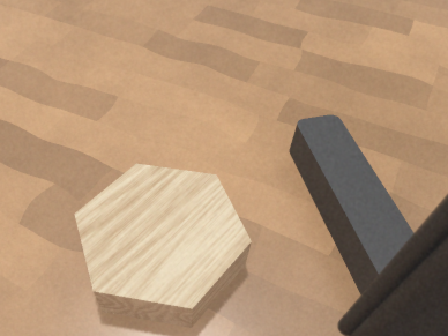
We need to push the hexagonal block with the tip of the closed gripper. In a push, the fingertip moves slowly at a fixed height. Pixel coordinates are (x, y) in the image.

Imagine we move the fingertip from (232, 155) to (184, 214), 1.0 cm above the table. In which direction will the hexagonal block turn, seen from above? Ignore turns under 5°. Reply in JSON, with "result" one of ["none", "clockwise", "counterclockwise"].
{"result": "none"}
